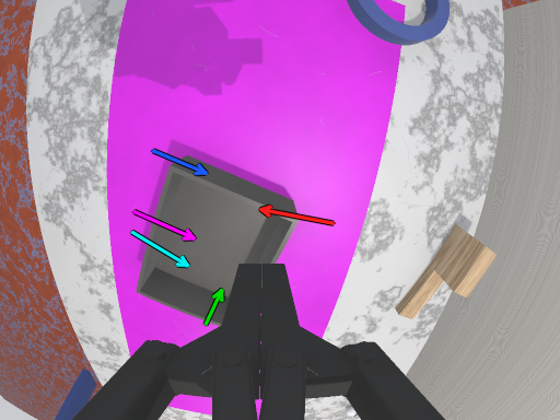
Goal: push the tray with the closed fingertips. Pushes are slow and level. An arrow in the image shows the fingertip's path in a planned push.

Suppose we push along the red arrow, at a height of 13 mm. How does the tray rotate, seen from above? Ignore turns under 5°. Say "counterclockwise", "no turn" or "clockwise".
counterclockwise
